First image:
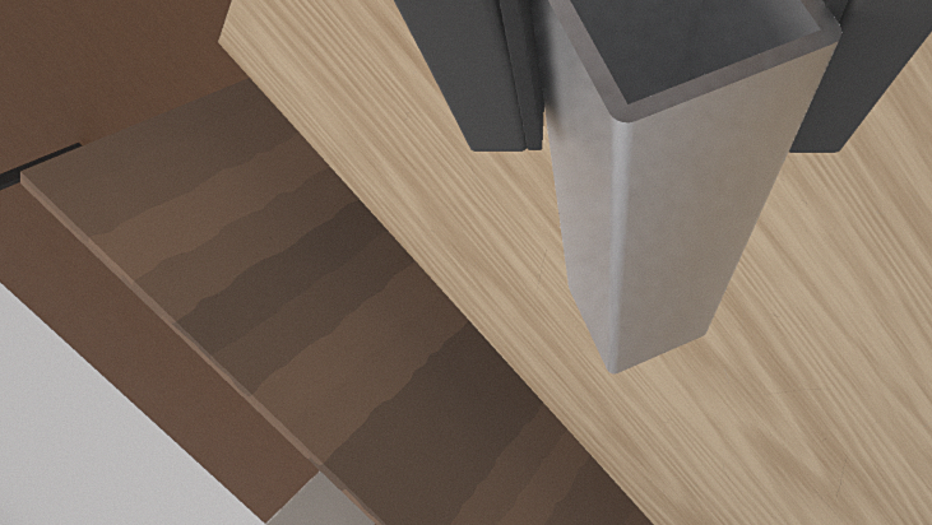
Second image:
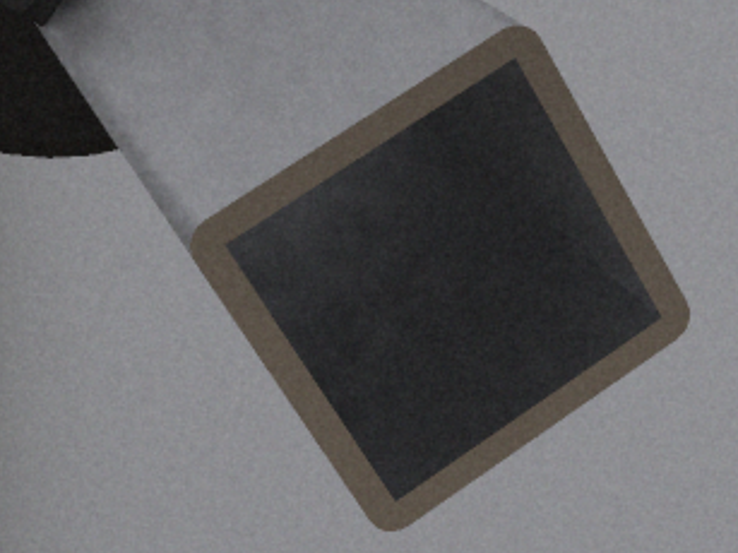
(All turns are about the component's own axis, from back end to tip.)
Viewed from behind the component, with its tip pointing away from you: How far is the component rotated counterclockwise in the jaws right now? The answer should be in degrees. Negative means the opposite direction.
+25
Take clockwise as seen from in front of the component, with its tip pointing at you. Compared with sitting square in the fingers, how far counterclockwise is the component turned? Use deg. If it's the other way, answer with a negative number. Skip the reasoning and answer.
-25
